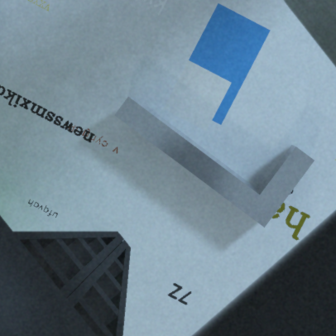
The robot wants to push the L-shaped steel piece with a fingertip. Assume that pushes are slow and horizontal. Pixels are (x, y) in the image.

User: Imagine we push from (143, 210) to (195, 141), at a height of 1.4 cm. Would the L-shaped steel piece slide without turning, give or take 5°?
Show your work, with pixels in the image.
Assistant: In the image, it goes mostly up.
The center of mass is at (219, 164).
The push's line passes left of the center of mass.
Pushing up, left of the center of mass, turns it clockwise.
Answer: No.
